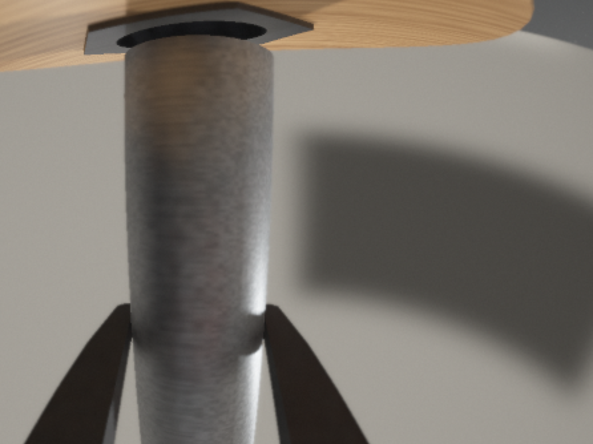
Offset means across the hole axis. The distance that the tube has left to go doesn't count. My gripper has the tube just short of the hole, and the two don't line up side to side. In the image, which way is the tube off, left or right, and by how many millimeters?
Right, 1.4 mm
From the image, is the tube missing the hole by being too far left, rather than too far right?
No
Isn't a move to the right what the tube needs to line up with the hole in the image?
No
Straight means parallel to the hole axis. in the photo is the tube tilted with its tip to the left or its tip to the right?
right
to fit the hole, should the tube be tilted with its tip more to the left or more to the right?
left
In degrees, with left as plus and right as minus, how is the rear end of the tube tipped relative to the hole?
+5°
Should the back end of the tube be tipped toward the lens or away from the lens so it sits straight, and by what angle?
Away from the lens, 9°
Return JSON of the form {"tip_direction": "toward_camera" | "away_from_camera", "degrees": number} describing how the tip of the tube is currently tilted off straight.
{"tip_direction": "away_from_camera", "degrees": 9}
